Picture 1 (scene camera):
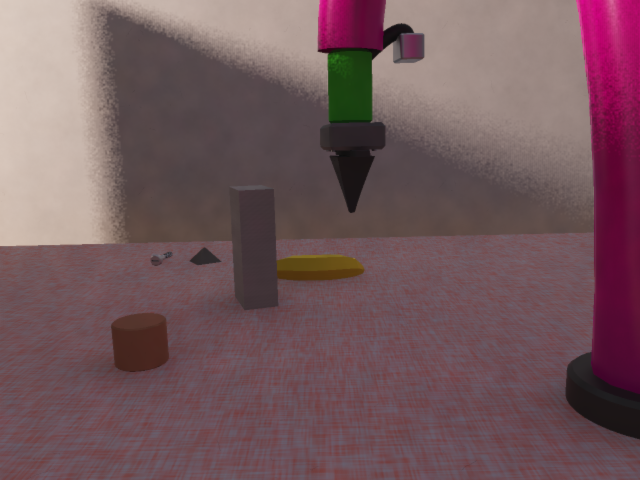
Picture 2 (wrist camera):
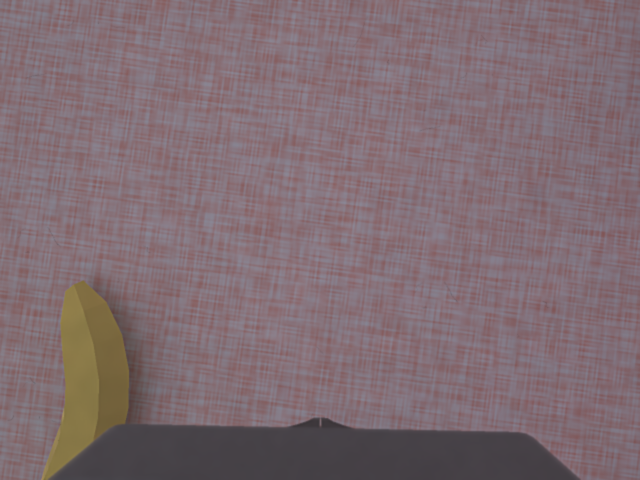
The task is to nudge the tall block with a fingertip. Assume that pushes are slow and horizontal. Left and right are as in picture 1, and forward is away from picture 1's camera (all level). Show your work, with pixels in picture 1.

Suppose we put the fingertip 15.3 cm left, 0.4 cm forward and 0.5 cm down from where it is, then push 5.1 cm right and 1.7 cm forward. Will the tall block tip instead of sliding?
Center of mass: [253, 245]
Path: [198, 220] to [251, 217]
The push is 8.9 cm up, and the edge of the base is 1.7 cm past the center of mass.
Tipping takes table friction over about 0.2, and most tables have more.
Answer: Yes.
